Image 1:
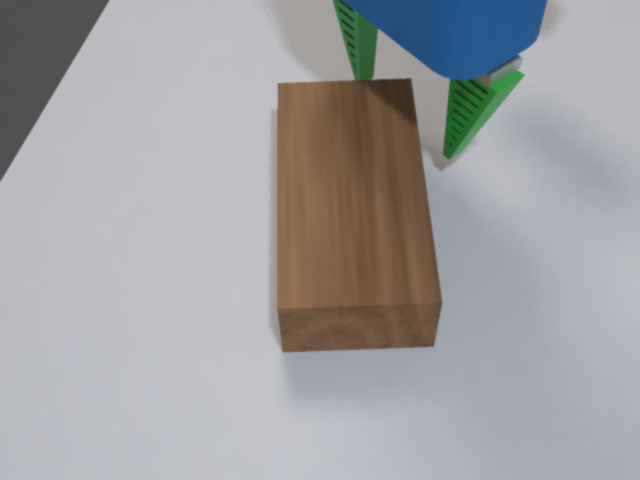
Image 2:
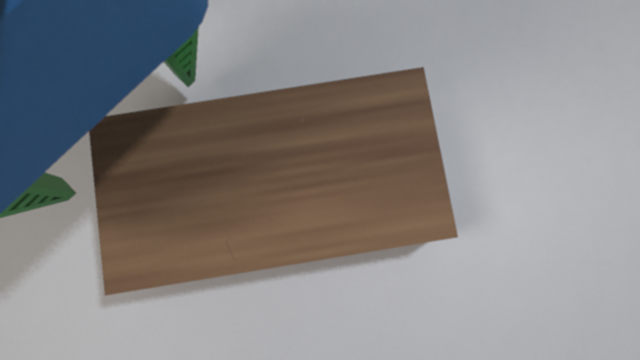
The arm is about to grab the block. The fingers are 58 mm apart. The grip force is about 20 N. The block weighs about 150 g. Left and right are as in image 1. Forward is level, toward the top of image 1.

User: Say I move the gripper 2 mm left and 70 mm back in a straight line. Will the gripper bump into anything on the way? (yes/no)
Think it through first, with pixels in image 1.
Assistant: Path of the gripper's tip: (406, 114) to (413, 235)
Height above the table: 17 mm to 17 mm
After 15 mm, a finger hits the block at (359, 80).
Answer: yes
